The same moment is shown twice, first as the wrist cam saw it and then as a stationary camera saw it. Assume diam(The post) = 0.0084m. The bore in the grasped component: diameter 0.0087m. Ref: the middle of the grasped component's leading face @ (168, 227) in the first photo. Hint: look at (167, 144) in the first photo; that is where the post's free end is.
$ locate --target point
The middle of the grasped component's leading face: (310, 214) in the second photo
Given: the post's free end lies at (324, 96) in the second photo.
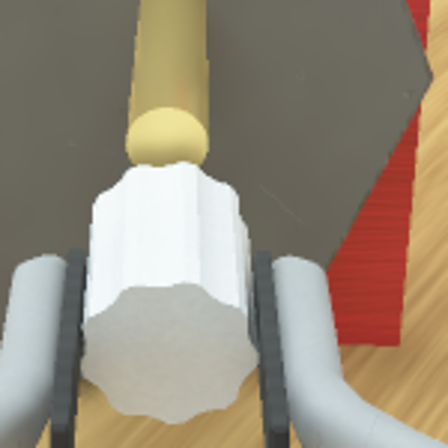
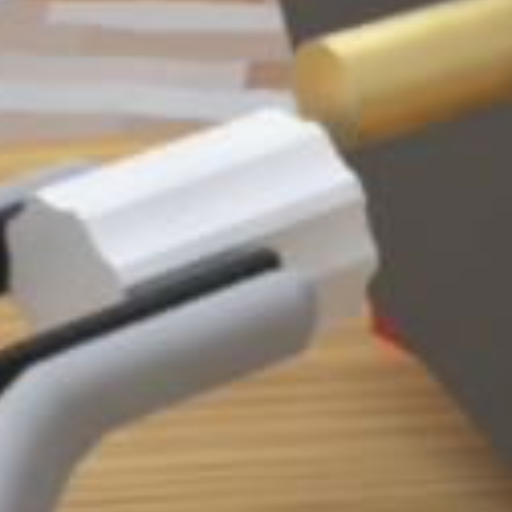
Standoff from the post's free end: 1.7 mm
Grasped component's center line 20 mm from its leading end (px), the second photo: (82, 301)
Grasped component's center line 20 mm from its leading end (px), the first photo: (168, 347)
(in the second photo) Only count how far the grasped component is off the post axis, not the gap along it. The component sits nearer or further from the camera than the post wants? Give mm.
Further, 4.1 mm.
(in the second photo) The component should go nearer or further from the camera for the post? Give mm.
Nearer, 4.1 mm.
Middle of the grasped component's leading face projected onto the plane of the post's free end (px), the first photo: (168, 219)
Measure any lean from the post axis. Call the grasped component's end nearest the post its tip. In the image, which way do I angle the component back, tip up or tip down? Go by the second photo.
Tip down
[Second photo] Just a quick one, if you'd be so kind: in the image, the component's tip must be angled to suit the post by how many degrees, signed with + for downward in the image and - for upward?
+2.4°
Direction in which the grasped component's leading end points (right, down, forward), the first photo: [0.03, -0.48, 0.88]
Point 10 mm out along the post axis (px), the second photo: (210, 130)
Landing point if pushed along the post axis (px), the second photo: (329, 208)
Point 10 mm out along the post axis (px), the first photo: (165, 192)
